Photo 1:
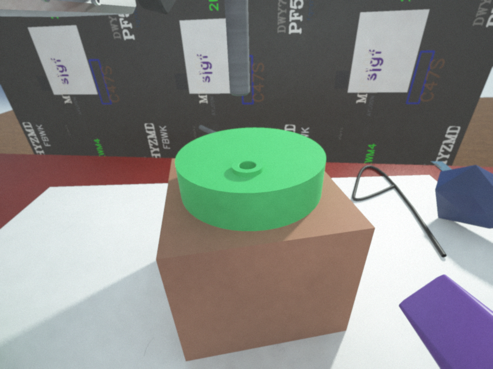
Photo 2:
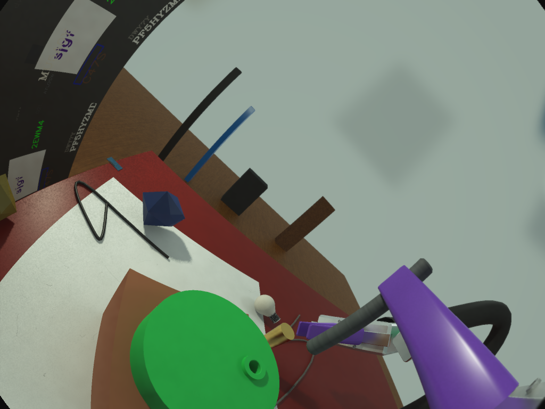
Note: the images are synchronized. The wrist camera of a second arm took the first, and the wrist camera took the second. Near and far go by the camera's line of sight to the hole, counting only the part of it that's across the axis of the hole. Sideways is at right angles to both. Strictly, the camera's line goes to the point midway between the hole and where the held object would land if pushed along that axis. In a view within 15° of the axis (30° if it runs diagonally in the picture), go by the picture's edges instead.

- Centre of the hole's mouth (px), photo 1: (247, 164)
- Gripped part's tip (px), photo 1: (239, 94)
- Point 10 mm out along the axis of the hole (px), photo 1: (246, 149)
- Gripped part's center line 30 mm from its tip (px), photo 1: (237, 23)
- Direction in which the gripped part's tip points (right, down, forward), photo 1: [0.03, 0.86, 0.51]
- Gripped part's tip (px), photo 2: (310, 348)
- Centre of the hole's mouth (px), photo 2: (255, 366)
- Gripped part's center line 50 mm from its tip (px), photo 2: (388, 298)
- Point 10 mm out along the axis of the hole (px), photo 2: (266, 362)
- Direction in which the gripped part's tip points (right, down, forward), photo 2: [-0.71, 0.67, 0.22]
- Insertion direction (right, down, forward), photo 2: [-0.72, 0.66, 0.22]
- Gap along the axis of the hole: 40.9 mm
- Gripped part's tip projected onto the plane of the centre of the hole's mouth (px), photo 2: (259, 370)
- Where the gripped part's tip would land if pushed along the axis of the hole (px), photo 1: (243, 167)
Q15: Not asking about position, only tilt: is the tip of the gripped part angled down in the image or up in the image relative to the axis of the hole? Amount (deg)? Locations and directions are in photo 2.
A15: 0°
